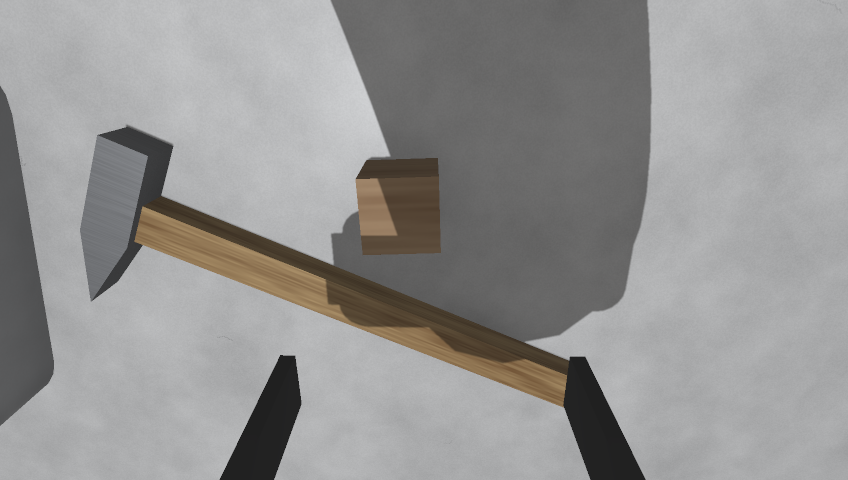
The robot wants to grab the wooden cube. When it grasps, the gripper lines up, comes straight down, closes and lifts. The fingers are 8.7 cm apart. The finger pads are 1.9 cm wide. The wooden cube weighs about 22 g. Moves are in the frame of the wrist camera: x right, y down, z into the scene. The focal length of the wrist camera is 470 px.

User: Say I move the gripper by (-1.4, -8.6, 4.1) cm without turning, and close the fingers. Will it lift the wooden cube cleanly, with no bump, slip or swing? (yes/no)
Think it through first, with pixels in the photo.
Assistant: Open fingertips: (291, 140) and (501, 140)
Their height above the table: 1.8 cm
Way in: clear.
Between the pads: nothing. They close 0.2 cm to the side of it.
Answer: no

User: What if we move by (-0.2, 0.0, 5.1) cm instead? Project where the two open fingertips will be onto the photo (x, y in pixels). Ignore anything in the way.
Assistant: (325, 343) and (524, 344)

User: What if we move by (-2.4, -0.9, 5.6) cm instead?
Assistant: (278, 321) and (473, 322)

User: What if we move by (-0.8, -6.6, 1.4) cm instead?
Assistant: (288, 183) and (531, 182)

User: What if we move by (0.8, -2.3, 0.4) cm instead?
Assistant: (324, 307) and (585, 308)

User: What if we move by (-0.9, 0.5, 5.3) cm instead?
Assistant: (310, 353) and (508, 354)

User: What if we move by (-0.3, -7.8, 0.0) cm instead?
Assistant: (290, 139) and (556, 138)

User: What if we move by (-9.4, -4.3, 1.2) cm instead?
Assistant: (45, 247) and (288, 247)
